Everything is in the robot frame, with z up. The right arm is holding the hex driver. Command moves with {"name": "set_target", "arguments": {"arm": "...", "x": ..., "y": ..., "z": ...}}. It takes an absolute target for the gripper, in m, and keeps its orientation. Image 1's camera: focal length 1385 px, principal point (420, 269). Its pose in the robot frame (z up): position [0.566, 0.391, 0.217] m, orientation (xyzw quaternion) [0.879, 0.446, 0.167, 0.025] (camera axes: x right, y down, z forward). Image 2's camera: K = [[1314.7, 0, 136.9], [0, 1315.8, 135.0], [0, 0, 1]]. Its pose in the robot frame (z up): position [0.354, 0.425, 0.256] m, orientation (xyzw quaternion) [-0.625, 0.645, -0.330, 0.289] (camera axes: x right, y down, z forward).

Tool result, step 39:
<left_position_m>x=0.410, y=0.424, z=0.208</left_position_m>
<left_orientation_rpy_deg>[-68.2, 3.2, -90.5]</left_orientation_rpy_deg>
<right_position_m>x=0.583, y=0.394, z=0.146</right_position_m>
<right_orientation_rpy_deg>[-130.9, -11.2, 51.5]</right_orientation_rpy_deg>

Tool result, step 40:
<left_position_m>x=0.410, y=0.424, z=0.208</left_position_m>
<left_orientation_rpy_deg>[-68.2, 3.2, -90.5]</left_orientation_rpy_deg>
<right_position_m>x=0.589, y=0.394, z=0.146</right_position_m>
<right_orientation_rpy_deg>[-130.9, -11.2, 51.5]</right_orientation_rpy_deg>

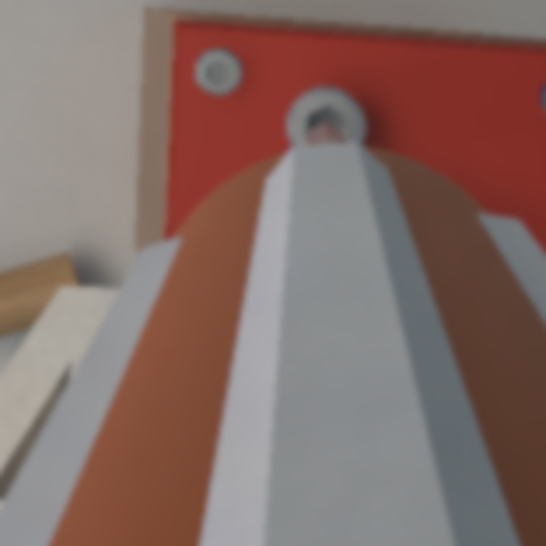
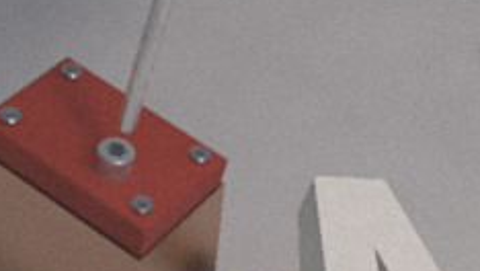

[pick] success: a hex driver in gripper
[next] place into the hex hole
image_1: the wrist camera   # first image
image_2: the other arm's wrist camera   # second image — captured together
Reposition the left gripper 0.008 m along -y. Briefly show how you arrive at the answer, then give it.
Now at x=0.410, y=0.424, z=0.208
Move by x=0.000, y=-0.008, z=0.000
x: 0.410 + 0.000 = 0.410
y: 0.424 - 0.008 = 0.416
z: 0.208 + 0.000 = 0.208
Final answer: {"name": "set_target", "arguments": {"arm": "left", "x": 0.410, "y": 0.416, "z": 0.208}}
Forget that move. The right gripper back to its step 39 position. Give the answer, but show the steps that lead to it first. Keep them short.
Now at x=0.589, y=0.394, z=0.146
Move by x=-0.006, y=0.000, z=0.000
x: 0.589 - 0.006 = 0.583
y: 0.394 + 0.000 = 0.394
z: 0.146 + 0.000 = 0.146
Final answer: {"name": "set_target", "arguments": {"arm": "right", "x": 0.583, "y": 0.394, "z": 0.146}}
